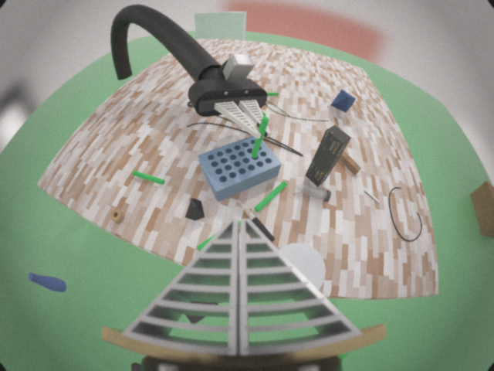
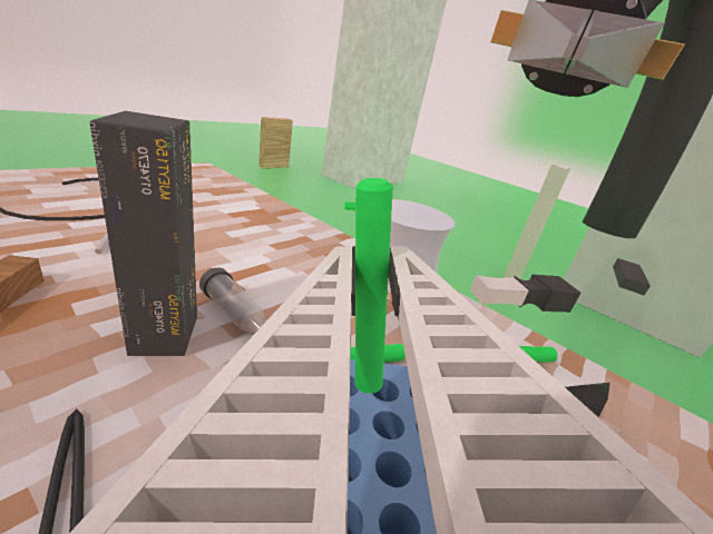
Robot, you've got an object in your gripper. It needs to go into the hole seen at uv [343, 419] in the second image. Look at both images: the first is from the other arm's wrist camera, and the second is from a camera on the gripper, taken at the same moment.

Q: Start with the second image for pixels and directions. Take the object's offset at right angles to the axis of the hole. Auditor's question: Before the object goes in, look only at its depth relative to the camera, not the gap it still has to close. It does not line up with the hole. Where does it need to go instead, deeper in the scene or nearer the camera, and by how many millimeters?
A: Nearer the camera, 6.7 mm
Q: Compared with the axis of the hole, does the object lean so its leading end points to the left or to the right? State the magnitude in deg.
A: 10° right
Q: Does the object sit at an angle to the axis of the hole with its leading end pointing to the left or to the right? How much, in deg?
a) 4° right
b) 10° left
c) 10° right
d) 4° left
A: c
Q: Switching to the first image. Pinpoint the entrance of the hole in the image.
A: (255, 157)
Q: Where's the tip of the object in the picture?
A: (253, 156)
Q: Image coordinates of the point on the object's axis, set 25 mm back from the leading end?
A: (257, 143)
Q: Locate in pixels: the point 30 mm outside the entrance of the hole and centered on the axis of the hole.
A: (256, 142)
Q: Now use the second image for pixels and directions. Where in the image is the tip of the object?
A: (368, 385)
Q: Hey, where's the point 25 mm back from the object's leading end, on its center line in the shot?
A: (370, 321)
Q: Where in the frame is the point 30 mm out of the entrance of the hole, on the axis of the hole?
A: (360, 347)
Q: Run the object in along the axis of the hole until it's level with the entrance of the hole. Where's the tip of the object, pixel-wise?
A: (362, 407)
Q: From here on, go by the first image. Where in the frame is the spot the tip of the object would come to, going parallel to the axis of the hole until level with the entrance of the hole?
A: (253, 161)
